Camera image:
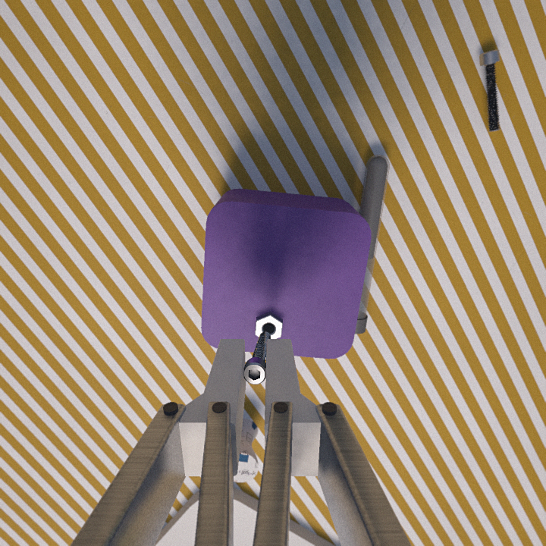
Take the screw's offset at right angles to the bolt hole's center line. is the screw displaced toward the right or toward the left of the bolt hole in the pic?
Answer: toward the left
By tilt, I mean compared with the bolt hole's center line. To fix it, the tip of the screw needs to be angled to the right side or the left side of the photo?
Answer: It needs to be angled to the left side.
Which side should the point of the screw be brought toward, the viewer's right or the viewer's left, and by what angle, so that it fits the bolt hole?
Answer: The viewer's left, 5°
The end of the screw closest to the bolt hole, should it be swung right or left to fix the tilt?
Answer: It should be swung left.
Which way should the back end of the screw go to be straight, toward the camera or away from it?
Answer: Away from the camera, by 5°.
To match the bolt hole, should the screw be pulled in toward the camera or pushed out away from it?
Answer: Pushed out
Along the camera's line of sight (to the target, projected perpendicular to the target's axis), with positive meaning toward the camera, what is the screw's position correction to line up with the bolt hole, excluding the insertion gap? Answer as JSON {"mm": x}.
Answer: {"mm": -3}
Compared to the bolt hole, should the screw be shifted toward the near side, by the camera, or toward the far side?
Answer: Toward the far side, 3 mm.
